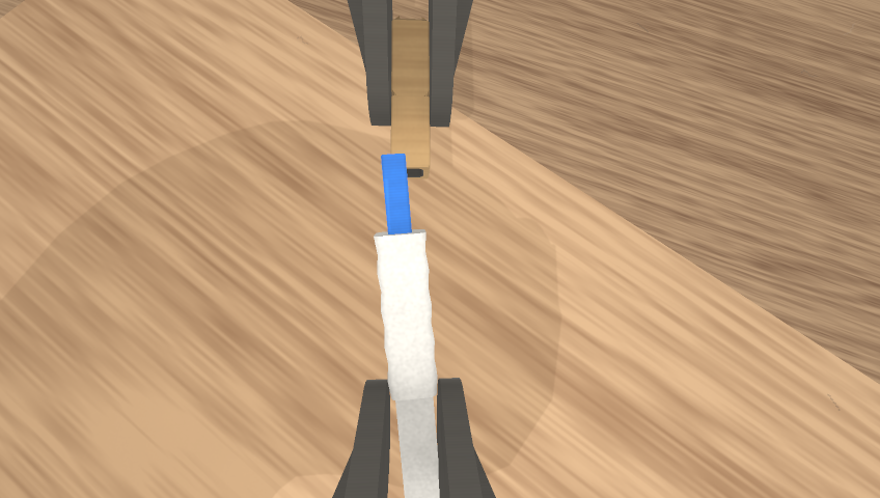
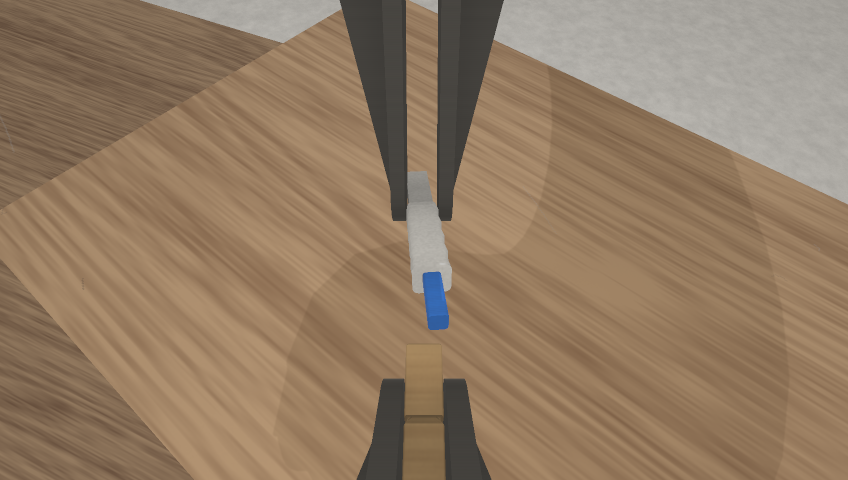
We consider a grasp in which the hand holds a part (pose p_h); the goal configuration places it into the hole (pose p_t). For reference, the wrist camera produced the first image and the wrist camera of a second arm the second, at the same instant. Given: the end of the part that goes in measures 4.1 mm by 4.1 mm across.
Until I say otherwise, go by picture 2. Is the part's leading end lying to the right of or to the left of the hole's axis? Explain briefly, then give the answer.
Tip at (438, 322), hole at (424, 350)
Gap along the axis ≈ 0.8 mm
Pushed straight in, it lands at (438, 326)
Its miss has a component of 14.9 px to the right
Scale that way ≈ 4.91 px/mm
Offset = 14.9 / 4.91 = 3.0 mm
Answer: Right
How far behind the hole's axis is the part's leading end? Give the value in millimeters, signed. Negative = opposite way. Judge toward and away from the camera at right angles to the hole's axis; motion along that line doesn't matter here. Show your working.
Picture 2: tip at (438, 322), hole at (424, 350)
Picture 1: tip at (393, 154), hole at (410, 173)
Let g be the gap along the axis, d the offset away from picture 2's camera, and s the offset to the right in picture 2
s ≈ 3.0 mm
In picture 2 it looks 5.1 mm out along the axis: 0.92 g - 0.39 d + 0.01 s = 5.1
In picture 1 it looks -3.0 mm out along the axis: 0.94 g + 0.34 d = -3.0
Solving: g = 0.8 mm, d = -11.1 mm
Answer: -11.1
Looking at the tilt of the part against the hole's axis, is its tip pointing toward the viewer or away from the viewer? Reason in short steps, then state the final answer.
Tip at (438, 322)
50 mm back along its center line: (419, 199)
If it were straight, that would be at (434, 155)
The difference has a component of 38.6 px away from the viewer
At about 2.61 px/mm, that's 38.6 / 2.61 = 14.8 mm
Its rear end leans asin(14.8 / 50) = 17° that way, so its tip points toward the viewer
Answer: Toward
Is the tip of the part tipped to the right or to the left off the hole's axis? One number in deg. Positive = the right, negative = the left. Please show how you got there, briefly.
Tip at (438, 322)
50 mm back along its center line: (419, 199)
If it were straight, that would be at (434, 155)
The difference has a component of 15.4 px to the left
At about 3.52 px/mm, that's 15.4 / 3.52 = 4.4 mm
Its rear end leans asin(4.4 / 50) = 5° that way, so its tip points to the right
Answer: 5
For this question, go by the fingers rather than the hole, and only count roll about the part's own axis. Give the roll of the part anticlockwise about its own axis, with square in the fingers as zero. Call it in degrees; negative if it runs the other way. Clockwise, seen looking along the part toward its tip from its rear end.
-1
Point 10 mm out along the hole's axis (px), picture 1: (410, 222)
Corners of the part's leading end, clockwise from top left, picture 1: (380, 154), (405, 153), (405, 155), (381, 156)
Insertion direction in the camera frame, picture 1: [-0.01, -0.99, 0.17]
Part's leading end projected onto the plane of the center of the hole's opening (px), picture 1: (393, 150)
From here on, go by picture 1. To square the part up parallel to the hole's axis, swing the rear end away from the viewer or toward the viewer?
Toward
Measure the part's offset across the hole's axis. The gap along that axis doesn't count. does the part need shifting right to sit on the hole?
yes
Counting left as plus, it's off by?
3.1 mm
